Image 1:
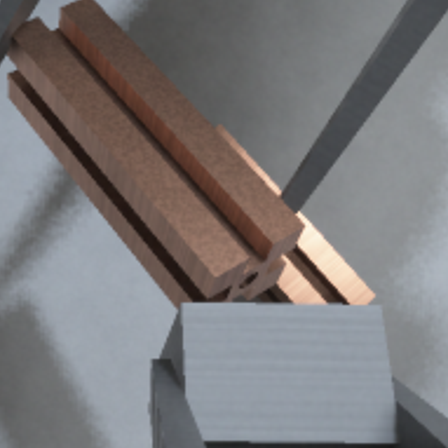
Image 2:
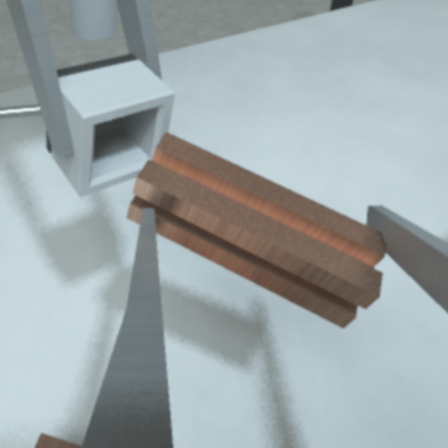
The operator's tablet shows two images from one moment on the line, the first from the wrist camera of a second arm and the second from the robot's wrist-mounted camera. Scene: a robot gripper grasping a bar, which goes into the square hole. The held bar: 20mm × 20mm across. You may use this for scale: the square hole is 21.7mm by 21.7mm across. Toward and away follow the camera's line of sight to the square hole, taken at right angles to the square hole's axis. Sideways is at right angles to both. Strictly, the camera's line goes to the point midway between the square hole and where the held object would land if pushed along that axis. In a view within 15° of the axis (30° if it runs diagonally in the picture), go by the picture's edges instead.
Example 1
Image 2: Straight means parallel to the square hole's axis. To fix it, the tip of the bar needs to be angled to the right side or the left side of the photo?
It needs to be angled to the right side.
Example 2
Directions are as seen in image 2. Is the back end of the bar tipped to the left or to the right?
right
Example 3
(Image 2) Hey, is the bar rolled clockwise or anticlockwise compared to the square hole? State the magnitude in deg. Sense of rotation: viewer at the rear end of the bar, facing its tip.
5° anticlockwise
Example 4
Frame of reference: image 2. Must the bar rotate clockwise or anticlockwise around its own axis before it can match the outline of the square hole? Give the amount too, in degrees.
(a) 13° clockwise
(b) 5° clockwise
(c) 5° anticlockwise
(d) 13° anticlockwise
b
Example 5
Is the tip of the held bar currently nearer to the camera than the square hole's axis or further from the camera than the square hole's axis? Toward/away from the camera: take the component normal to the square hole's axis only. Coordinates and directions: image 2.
further
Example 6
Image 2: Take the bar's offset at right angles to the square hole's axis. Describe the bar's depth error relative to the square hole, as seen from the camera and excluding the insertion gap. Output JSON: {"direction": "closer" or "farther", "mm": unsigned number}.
{"direction": "farther", "mm": 2.8}
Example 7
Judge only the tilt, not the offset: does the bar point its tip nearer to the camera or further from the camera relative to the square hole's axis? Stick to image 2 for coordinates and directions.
nearer
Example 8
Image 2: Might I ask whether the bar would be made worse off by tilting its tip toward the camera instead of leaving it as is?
Yes
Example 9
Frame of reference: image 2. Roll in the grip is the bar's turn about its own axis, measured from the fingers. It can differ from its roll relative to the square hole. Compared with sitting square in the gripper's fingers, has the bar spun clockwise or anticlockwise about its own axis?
clockwise
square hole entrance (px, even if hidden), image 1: (259, 333)
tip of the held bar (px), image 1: (248, 280)
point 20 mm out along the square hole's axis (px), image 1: (250, 225)
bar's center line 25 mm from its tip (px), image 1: (165, 183)
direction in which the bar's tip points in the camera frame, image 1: [0.55, 0.71, -0.44]
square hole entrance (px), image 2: (127, 145)
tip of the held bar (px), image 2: (145, 174)
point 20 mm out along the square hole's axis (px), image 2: (163, 188)
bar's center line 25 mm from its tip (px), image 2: (223, 212)
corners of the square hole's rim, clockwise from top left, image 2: (97, 127), (161, 108), (152, 162), (93, 182)
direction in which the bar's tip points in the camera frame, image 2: [-0.89, -0.41, 0.18]
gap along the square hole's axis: 10.7 mm
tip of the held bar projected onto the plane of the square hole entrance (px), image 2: (127, 153)
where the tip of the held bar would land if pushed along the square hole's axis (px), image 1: (253, 338)
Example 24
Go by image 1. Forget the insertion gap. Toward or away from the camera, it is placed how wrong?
Too far away from the camera
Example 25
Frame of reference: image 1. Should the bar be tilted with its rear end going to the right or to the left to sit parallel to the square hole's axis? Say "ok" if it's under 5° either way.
right
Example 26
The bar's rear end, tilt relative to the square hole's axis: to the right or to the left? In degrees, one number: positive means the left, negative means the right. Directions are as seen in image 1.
+34
